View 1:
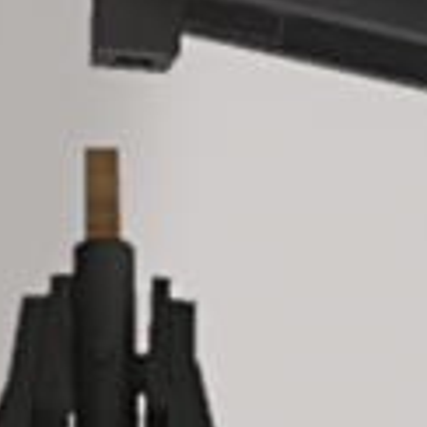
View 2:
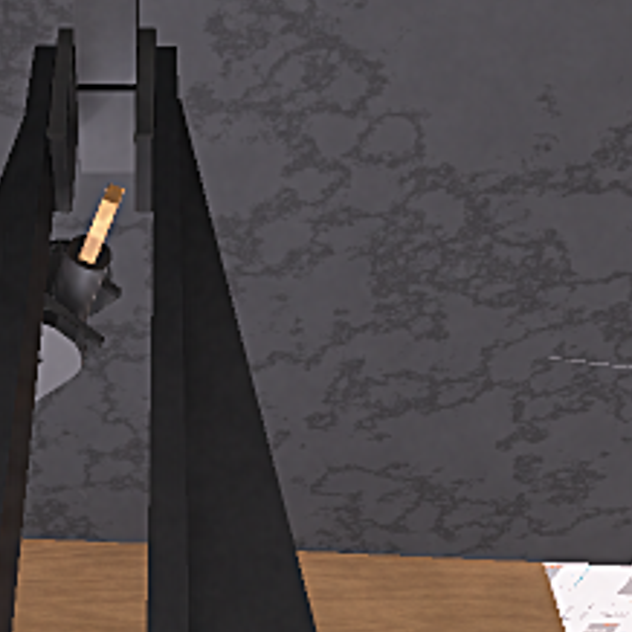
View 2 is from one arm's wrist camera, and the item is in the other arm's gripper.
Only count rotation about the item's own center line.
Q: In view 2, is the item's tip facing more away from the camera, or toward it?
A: toward
